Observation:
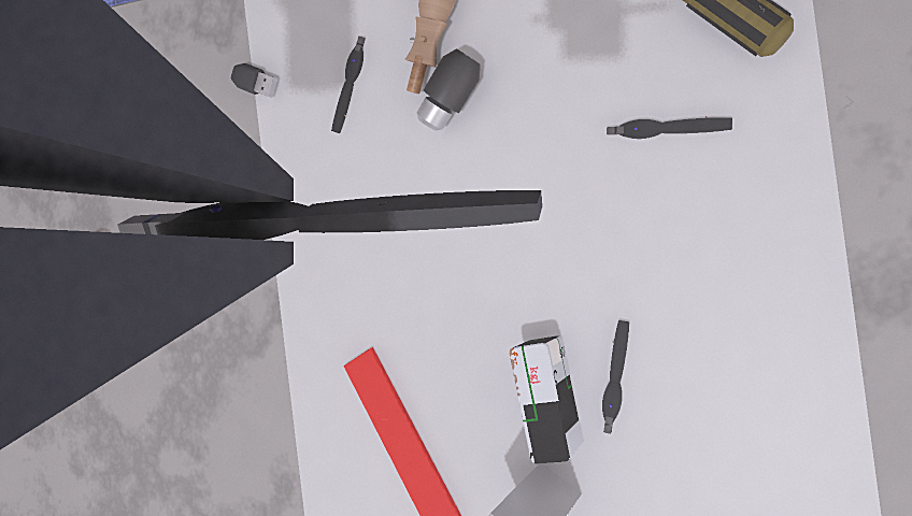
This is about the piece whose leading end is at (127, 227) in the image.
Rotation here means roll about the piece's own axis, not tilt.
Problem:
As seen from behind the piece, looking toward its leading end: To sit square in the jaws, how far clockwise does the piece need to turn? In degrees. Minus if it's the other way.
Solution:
+22
